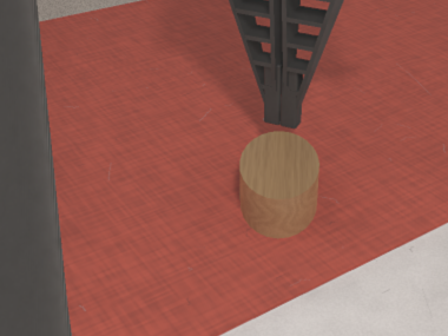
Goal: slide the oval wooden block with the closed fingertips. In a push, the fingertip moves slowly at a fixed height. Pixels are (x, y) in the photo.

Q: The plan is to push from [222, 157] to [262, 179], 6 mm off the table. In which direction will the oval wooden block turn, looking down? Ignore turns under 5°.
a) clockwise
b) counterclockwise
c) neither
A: c
